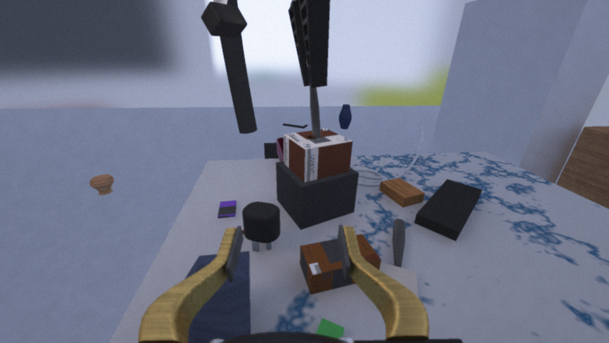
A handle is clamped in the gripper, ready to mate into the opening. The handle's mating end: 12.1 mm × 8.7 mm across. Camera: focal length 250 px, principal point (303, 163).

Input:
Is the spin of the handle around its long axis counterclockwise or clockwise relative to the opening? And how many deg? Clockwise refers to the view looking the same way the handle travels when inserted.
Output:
Can't tell exactly from this view: somewhere between 40° clockwise and 3° counterclockwise. I'd look again from closer, or from another side.
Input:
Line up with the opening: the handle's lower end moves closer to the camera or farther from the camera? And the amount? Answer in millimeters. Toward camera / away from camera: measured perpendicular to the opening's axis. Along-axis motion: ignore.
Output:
Hard to tell from this view: somewhere between 10 mm closer and 5 mm farther. I'd look again from closer, or from another side.
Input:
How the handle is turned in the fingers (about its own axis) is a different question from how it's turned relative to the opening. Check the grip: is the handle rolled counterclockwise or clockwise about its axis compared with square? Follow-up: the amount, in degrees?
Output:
Hard to tell from this view: somewhere between 18° clockwise and 25° counterclockwise. I'd look again from closer, or from another side.
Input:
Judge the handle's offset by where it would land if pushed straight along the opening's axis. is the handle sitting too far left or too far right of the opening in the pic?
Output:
too far right
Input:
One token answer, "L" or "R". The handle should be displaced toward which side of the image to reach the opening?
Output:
L
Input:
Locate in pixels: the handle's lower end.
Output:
(316, 137)
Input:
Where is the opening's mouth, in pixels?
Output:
(311, 137)
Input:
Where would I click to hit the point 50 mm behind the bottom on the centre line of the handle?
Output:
(313, 91)
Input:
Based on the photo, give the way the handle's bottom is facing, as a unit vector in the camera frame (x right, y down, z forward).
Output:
[0.09, 0.88, 0.47]
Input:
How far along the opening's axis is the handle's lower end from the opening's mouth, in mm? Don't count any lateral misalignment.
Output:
0 mm
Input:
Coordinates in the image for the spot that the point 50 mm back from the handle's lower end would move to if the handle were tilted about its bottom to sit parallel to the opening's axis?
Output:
(318, 90)
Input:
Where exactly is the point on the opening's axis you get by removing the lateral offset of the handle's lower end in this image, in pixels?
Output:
(311, 136)
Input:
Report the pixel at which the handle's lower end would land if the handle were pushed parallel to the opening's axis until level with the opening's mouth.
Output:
(316, 137)
